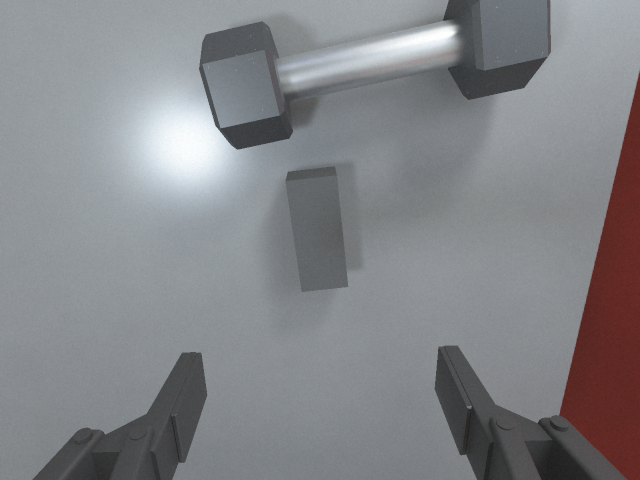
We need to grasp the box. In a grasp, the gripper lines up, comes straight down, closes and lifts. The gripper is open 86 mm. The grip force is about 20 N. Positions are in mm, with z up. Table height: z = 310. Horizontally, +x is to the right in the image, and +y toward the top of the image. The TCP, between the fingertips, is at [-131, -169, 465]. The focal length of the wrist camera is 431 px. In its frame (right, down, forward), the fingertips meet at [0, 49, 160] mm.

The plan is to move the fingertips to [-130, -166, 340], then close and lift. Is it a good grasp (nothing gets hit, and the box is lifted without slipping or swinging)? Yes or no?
No
